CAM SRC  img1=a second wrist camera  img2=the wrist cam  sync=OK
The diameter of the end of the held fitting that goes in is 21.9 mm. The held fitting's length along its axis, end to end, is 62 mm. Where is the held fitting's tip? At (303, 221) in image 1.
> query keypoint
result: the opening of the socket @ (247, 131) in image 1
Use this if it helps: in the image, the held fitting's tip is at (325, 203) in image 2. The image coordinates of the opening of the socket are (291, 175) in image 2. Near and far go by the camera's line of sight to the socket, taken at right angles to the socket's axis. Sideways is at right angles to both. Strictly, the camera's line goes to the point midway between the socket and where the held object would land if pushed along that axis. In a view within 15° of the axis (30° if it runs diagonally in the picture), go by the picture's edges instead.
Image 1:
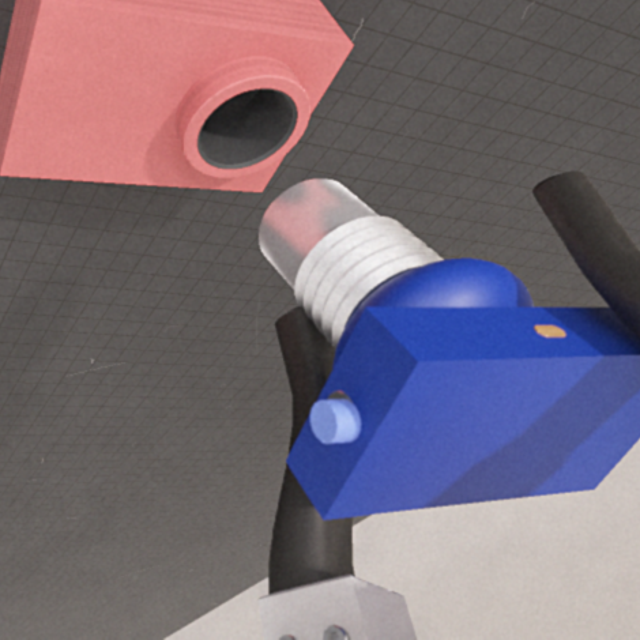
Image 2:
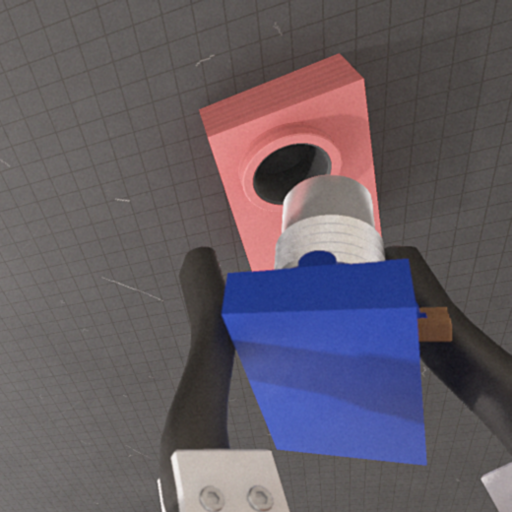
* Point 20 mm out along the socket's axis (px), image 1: (278, 190)
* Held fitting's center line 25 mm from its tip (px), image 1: (371, 288)
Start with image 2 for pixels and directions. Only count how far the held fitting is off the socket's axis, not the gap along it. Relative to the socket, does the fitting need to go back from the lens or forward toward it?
Back from the lens, 5 mm.
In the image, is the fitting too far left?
No
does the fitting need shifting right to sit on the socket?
no
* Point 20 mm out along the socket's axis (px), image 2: (309, 211)
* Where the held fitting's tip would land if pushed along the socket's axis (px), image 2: (299, 157)
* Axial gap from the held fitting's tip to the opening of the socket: 26 mm
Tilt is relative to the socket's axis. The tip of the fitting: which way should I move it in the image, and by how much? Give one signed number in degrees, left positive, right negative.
15°
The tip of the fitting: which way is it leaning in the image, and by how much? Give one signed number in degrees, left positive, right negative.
-15°
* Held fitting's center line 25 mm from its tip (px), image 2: (327, 267)
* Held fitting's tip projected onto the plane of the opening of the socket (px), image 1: (261, 144)
